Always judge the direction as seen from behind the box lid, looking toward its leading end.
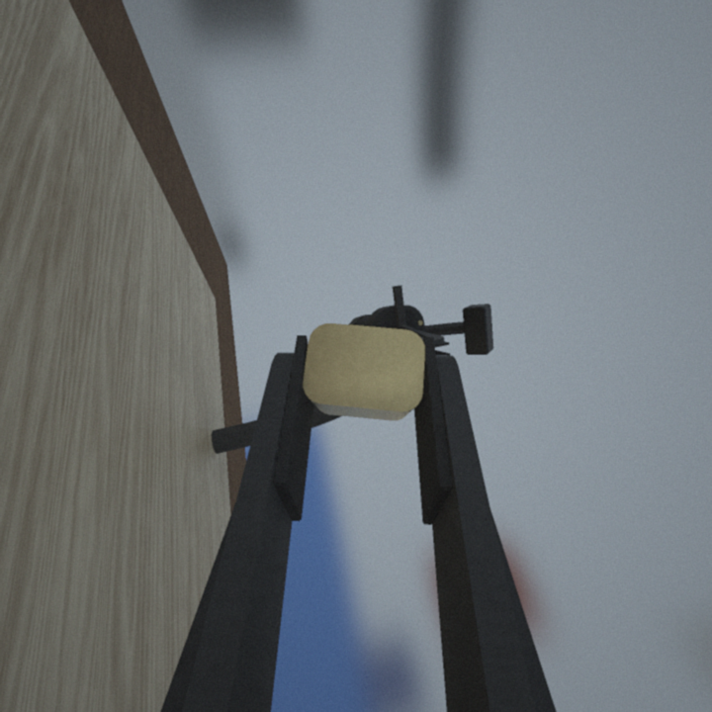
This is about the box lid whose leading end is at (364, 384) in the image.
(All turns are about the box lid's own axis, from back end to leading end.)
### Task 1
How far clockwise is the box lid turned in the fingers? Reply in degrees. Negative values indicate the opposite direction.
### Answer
4
